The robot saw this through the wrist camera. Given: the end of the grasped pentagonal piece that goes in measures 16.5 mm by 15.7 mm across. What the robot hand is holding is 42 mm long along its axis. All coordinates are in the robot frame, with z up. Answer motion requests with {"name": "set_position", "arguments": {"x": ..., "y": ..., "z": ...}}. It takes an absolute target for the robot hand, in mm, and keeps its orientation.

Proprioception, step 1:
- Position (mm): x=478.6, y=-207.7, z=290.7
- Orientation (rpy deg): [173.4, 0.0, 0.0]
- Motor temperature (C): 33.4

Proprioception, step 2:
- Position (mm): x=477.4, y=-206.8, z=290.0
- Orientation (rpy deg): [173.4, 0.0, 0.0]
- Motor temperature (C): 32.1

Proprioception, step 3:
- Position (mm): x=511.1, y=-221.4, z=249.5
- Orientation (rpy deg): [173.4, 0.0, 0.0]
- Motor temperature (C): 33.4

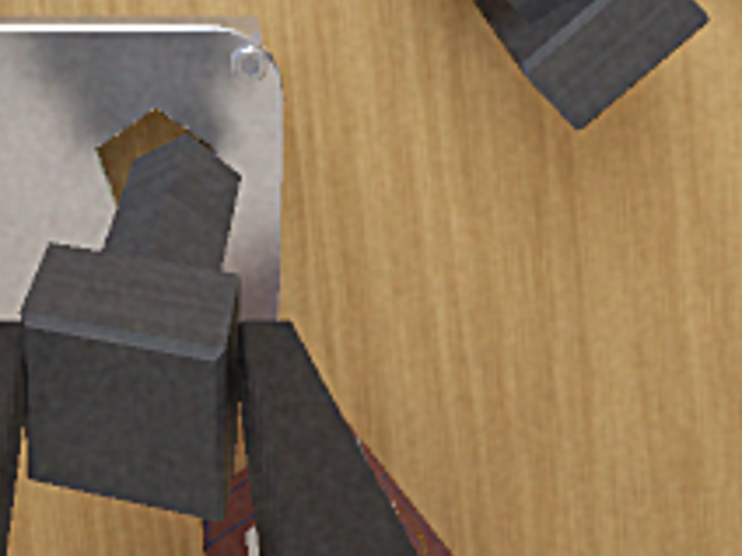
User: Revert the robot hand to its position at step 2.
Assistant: {"name": "set_position", "arguments": {"x": 477.4, "y": -206.8, "z": 290.0}}
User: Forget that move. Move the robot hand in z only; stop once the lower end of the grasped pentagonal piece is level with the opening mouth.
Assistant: {"name": "set_position", "arguments": {"x": 511.1, "y": -221.4, "z": 244.7}}
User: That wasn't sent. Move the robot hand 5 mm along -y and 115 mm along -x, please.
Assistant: {"name": "set_position", "arguments": {"x": 396.1, "y": -226.4, "z": 249.5}}
